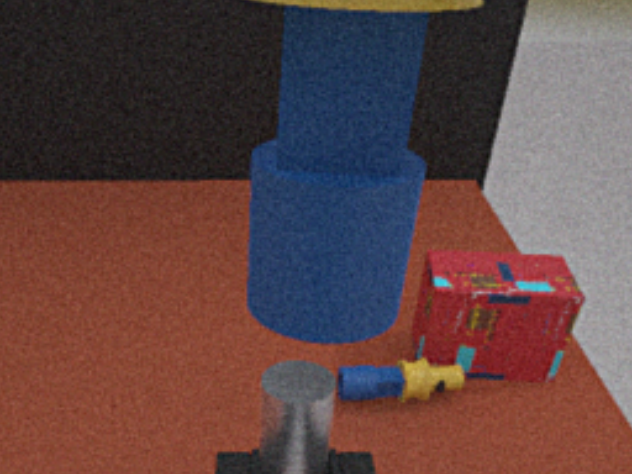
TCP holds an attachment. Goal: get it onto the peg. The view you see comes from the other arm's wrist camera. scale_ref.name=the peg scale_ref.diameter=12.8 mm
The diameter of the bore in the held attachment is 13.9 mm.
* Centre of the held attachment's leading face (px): (321, 305)
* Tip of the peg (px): (298, 380)
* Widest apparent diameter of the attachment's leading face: 151 px
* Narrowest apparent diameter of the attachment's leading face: 71 px
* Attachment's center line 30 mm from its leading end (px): (345, 85)
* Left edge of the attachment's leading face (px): (247, 300)
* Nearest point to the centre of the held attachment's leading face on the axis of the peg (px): (304, 291)
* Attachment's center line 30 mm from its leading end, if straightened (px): (340, 85)
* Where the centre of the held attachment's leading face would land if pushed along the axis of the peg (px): (313, 396)
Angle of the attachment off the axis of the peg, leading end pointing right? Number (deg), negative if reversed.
-1
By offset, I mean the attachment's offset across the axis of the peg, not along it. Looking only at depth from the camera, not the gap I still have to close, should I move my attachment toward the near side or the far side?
Toward the far side.
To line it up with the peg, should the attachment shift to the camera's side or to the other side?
the other side
